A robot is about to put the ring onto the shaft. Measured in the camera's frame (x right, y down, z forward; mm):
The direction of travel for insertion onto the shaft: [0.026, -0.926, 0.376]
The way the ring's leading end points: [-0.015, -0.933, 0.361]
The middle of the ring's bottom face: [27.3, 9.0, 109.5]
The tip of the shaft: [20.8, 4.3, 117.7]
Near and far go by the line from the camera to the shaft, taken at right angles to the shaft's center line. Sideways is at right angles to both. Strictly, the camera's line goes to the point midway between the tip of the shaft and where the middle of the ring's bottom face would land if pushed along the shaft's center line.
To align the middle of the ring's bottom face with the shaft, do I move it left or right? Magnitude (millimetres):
7.8 mm left
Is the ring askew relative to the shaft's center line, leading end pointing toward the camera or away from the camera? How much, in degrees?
1° toward
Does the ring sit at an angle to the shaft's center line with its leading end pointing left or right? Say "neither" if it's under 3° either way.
neither
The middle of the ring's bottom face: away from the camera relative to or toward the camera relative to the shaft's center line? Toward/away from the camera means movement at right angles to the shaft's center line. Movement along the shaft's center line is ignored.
toward
